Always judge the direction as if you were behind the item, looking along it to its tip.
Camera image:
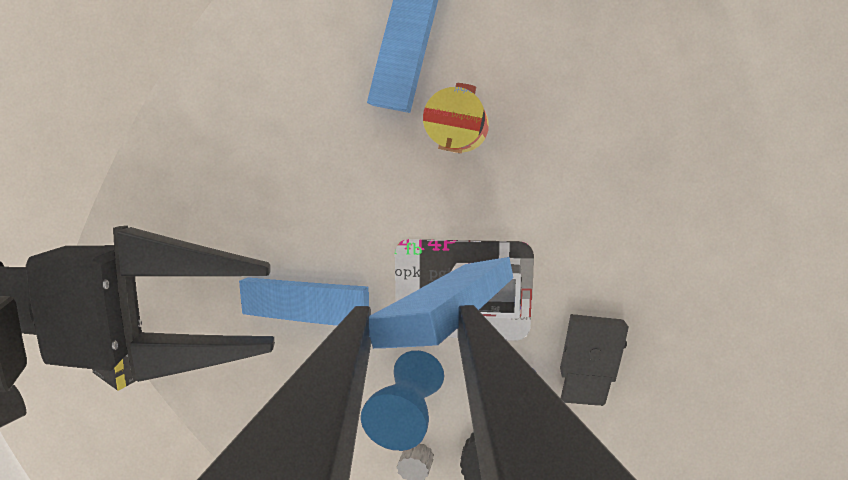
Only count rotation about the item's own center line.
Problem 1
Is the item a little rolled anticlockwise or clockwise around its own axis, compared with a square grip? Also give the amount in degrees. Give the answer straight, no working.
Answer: 14° anticlockwise

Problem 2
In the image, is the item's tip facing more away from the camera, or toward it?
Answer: away
